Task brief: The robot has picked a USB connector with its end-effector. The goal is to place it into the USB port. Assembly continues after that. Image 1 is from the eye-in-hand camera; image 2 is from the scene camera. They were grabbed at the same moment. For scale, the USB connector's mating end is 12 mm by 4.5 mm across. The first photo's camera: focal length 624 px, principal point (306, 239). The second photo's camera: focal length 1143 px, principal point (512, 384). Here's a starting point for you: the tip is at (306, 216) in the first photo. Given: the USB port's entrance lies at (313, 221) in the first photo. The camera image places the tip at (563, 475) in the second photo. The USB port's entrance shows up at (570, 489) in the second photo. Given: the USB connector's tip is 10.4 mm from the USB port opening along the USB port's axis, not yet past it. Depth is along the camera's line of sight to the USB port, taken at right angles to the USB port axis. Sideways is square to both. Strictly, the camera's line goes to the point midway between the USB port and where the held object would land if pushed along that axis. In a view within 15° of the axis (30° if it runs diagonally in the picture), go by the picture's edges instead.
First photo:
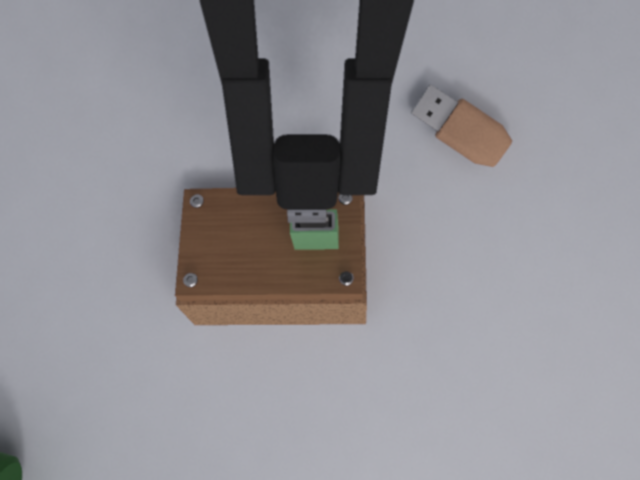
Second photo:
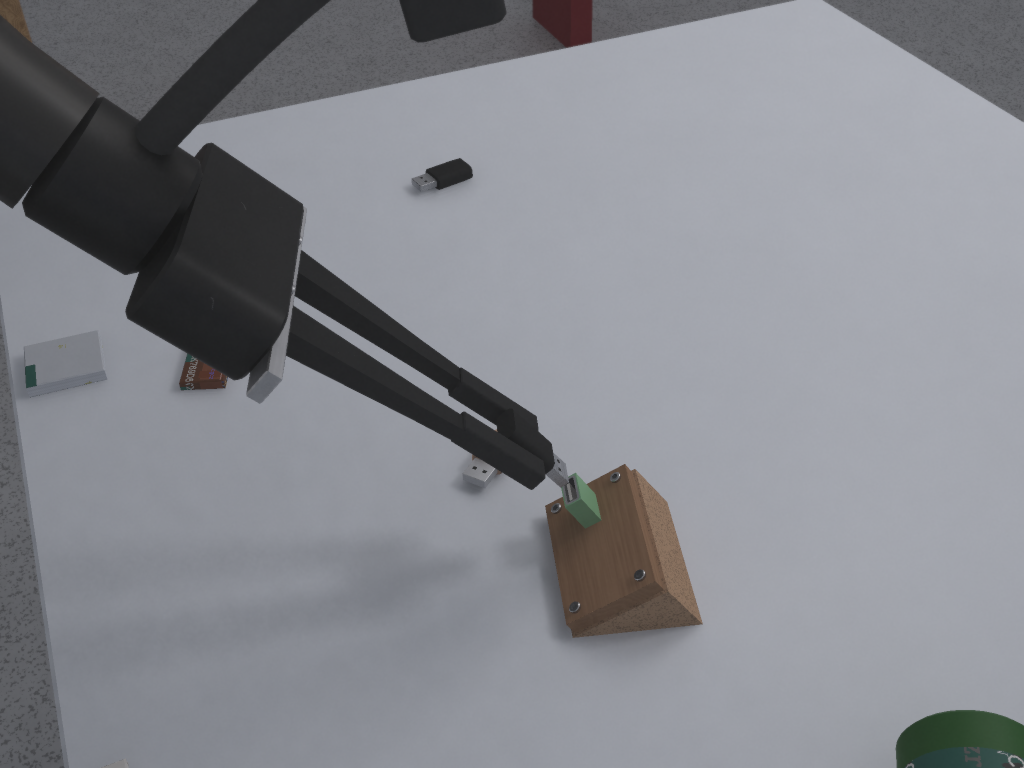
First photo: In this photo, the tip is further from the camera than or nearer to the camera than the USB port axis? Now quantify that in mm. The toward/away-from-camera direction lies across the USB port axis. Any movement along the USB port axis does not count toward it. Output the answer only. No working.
nearer, 2.3 mm
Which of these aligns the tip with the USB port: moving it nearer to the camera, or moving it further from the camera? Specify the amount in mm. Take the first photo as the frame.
further, 2.3 mm
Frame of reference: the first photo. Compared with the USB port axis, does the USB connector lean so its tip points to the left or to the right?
left
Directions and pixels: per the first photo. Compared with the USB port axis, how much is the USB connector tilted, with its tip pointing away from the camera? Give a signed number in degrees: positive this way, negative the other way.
-5.7
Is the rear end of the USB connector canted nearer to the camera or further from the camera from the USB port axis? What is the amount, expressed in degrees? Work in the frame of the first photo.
further, 5.7°
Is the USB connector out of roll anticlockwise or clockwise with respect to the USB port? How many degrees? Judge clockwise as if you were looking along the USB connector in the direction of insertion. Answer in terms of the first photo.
anticlockwise, 0.9°
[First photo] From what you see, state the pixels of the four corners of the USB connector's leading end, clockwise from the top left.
(287, 210), (325, 210), (326, 223), (287, 223)
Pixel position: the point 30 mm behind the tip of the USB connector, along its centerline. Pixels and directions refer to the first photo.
(306, 163)
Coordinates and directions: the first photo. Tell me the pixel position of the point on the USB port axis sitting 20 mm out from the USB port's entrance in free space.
(309, 196)
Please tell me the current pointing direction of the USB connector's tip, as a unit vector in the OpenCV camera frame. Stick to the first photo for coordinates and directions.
[0.00, 0.45, 0.89]
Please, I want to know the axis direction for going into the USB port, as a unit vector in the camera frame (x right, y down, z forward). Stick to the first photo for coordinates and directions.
[0.08, 0.35, 0.94]
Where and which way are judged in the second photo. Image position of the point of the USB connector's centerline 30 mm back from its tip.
(517, 434)
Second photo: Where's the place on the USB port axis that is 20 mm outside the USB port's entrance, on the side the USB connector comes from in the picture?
(545, 463)
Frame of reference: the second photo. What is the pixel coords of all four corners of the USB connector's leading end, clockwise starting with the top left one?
(557, 469), (566, 463), (569, 482), (560, 488)
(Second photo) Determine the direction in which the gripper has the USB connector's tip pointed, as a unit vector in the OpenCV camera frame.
[0.64, 0.59, 0.49]
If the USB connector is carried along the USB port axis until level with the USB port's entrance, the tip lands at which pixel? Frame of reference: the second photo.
(576, 489)
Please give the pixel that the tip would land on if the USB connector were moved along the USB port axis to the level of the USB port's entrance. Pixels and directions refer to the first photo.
(309, 228)
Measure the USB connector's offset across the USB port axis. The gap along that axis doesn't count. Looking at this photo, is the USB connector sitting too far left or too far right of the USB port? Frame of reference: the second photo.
It's sitting too far right.
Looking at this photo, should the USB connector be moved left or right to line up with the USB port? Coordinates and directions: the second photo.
It should be moved left.
